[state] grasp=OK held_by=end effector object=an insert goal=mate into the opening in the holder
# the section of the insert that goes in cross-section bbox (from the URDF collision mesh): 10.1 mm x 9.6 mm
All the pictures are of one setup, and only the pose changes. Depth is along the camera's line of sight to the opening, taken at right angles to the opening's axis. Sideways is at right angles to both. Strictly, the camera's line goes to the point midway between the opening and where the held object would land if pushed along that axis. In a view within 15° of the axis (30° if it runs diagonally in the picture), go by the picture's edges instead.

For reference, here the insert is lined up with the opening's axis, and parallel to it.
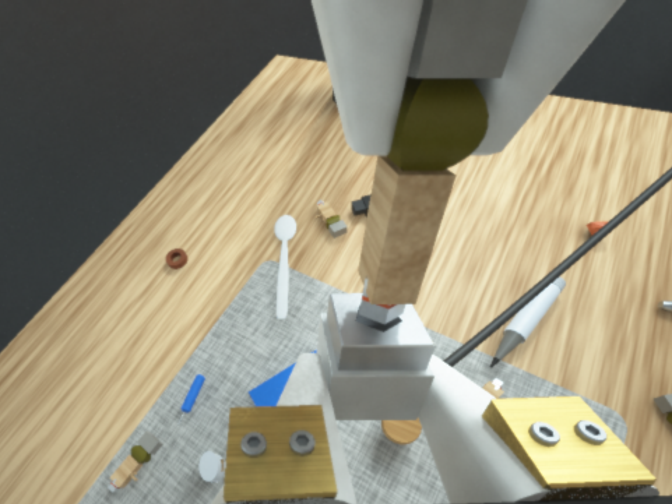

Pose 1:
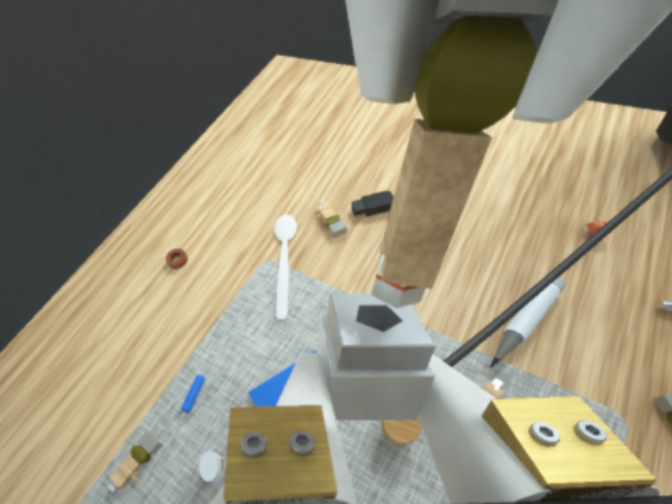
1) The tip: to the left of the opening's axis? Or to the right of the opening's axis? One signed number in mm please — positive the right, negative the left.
2.5
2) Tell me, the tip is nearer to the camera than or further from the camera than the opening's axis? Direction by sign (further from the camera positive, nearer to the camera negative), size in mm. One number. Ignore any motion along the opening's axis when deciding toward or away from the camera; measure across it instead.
-1.9
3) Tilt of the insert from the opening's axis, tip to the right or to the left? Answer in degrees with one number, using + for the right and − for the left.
-3
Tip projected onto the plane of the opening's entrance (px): [387, 323]

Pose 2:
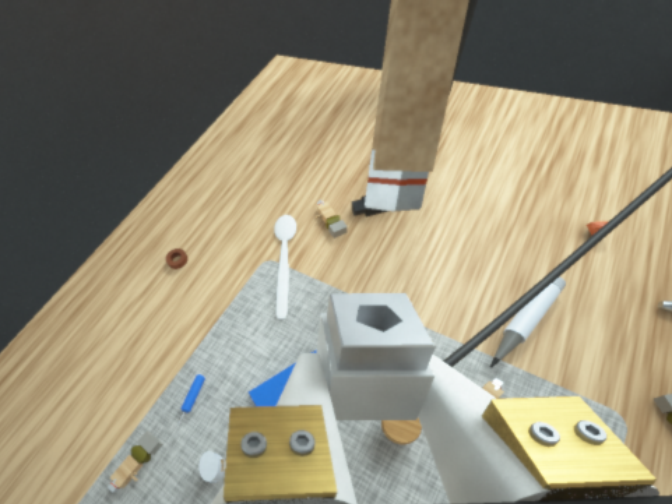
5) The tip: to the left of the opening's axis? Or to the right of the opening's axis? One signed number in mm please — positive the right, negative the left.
-2.1
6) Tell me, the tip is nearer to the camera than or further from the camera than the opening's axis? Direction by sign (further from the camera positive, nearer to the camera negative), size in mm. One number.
0.1
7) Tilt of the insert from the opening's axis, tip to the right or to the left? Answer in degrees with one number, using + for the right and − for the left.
3
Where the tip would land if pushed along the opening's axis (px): [368, 314]

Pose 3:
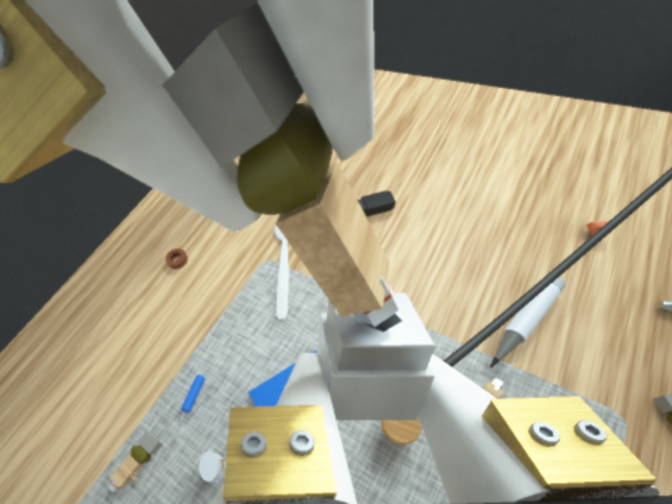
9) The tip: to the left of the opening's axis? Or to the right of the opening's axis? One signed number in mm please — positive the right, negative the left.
-0.2
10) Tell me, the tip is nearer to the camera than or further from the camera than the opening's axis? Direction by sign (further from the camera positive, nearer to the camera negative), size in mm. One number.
-1.5
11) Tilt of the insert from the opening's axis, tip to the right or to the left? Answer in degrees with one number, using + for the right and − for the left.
31
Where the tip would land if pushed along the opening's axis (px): [375, 320]

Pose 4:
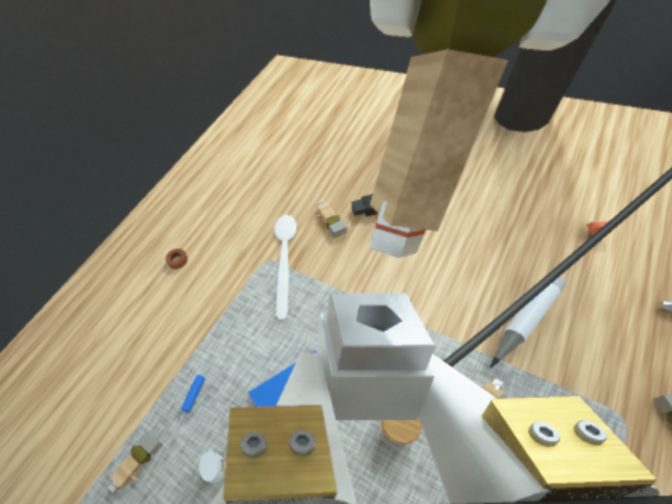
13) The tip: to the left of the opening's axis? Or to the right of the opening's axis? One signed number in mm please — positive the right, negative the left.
-0.6
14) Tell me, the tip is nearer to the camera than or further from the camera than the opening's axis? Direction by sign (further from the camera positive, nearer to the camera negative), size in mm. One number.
1.8
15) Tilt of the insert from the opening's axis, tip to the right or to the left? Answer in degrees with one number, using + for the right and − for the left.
-5
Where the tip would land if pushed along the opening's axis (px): [376, 311]
